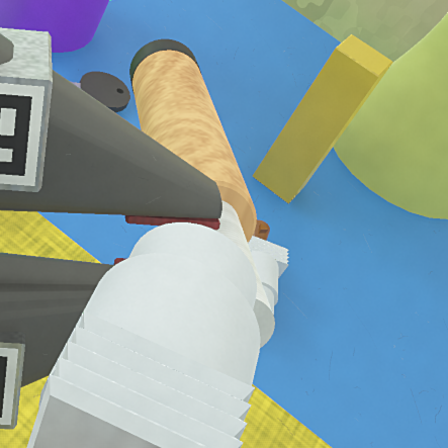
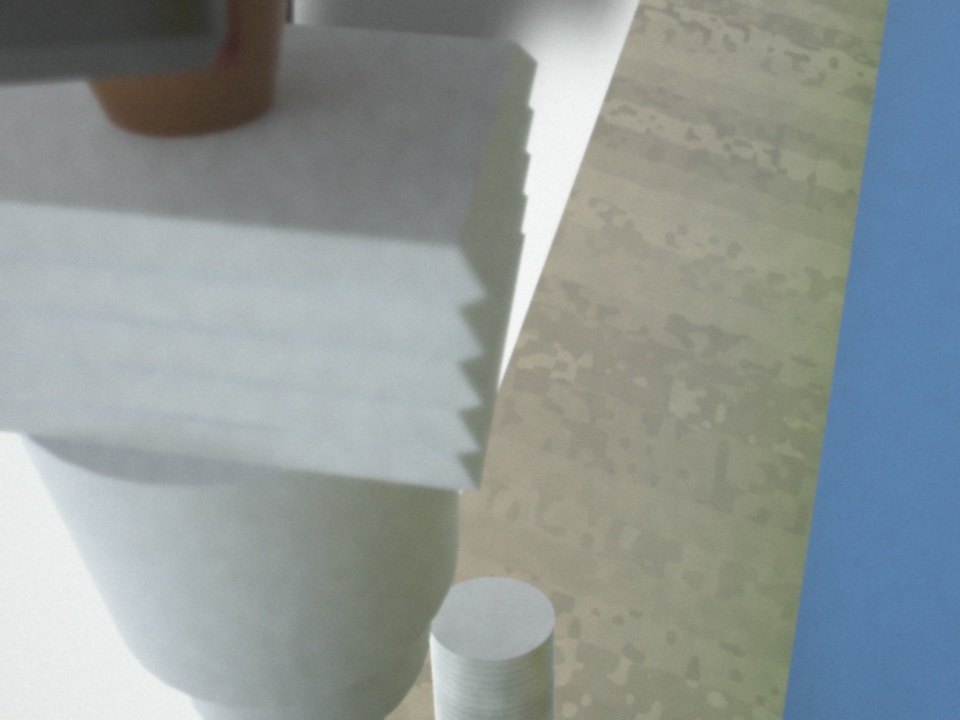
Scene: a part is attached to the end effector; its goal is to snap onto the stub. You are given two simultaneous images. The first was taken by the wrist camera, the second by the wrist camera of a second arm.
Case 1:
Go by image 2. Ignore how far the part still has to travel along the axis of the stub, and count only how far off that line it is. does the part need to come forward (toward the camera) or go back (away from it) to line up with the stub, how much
back, 7.8 mm
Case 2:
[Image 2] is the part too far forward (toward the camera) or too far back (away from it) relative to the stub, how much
too far forward, 7.8 mm
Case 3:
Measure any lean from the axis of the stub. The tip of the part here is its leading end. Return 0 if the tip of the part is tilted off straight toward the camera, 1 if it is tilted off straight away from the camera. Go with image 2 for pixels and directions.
1
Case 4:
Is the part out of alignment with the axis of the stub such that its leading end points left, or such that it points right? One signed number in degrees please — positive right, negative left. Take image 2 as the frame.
-0.6
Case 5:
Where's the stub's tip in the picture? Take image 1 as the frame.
x=238, y=326
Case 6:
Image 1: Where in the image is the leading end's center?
x=191, y=277
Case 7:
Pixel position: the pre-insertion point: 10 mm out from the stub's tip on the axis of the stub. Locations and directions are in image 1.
x=253, y=377
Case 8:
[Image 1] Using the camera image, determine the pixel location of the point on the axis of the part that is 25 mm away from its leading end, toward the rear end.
x=137, y=422
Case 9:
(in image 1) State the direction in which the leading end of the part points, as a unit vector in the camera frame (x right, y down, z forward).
[0.34, -0.37, 0.86]
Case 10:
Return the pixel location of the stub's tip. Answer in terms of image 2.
x=491, y=615
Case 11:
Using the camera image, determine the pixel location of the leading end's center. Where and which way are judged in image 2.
x=308, y=631
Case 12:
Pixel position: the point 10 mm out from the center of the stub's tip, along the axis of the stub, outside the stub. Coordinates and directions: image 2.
x=487, y=506
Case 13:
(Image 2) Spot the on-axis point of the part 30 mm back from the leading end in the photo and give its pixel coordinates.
x=225, y=250
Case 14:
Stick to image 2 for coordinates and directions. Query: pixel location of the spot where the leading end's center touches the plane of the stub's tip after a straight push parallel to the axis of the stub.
x=319, y=712
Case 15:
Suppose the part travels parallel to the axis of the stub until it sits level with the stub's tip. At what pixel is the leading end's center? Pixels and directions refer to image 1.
x=184, y=246
